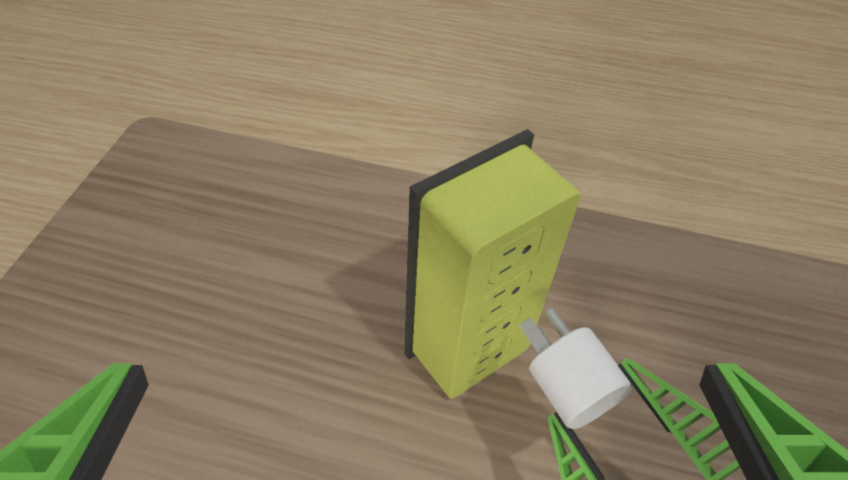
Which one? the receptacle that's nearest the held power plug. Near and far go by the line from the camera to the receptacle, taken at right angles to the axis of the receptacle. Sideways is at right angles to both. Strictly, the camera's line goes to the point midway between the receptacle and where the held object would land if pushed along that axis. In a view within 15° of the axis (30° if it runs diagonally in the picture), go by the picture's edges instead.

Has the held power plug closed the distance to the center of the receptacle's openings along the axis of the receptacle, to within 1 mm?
no
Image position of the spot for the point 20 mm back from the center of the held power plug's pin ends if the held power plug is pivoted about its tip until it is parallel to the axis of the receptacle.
(568, 350)
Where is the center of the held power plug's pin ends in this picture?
(537, 318)
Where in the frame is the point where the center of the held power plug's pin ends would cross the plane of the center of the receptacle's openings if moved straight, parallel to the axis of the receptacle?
(512, 291)
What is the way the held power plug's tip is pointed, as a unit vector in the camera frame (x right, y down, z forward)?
[-0.45, -0.71, 0.54]
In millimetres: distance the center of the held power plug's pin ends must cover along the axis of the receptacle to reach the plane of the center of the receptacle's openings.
17.3 mm
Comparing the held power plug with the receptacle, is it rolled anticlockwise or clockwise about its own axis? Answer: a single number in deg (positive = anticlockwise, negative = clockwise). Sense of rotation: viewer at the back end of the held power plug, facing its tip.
30
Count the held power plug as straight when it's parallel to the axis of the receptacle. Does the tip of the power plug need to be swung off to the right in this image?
No.
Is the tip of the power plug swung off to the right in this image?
Yes.
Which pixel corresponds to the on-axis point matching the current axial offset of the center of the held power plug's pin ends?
(531, 322)
